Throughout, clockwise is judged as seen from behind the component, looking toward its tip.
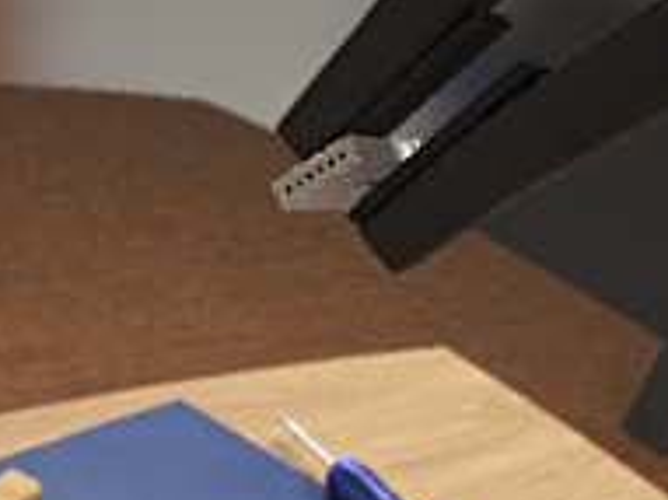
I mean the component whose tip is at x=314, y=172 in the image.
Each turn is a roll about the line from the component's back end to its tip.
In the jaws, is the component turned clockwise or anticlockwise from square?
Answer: Anticlockwise
